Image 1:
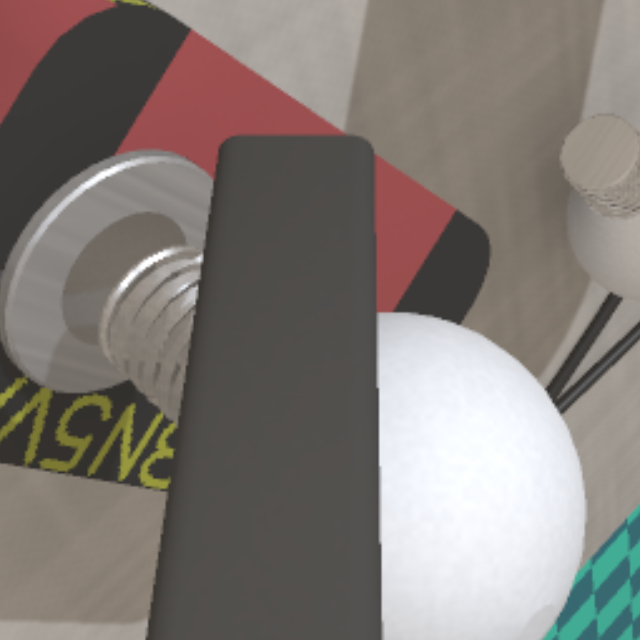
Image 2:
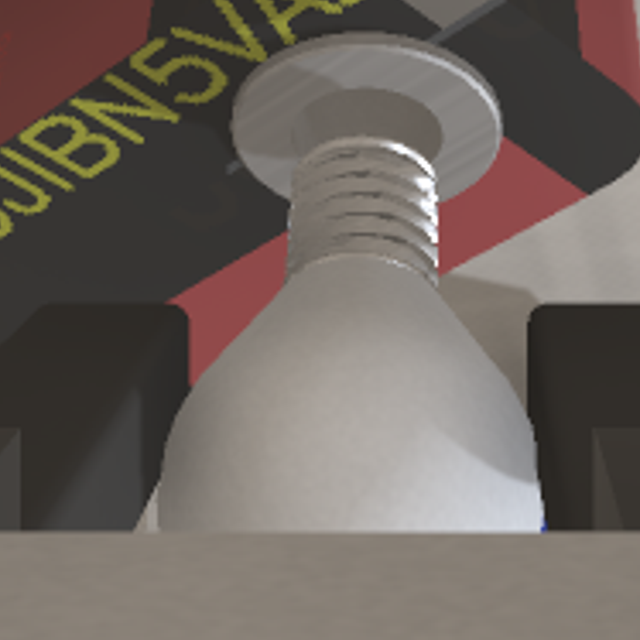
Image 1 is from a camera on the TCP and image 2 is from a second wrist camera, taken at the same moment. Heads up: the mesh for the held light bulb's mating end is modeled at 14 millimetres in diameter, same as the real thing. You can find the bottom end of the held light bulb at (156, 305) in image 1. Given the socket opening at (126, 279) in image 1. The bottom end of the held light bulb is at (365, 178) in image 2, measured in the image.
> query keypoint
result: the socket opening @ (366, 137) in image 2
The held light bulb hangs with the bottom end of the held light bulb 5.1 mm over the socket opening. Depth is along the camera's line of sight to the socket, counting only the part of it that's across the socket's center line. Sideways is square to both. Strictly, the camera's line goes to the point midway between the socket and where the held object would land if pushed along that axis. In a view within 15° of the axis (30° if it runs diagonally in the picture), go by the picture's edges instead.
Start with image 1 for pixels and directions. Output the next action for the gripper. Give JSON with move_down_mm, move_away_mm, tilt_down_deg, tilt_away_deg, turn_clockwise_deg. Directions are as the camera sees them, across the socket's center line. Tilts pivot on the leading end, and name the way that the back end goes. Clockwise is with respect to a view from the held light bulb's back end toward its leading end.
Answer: {"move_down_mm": -0.1, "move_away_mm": 0.1, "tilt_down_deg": -1, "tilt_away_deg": 0, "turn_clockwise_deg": 0}
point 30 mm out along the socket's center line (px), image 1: (336, 450)
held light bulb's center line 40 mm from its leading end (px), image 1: (463, 567)
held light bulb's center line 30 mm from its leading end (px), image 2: (352, 472)
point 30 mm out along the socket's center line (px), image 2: (357, 419)
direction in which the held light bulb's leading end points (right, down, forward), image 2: [0.00, -0.68, 0.73]
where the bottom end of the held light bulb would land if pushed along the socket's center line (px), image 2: (366, 136)
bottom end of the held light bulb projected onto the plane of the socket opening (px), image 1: (125, 280)
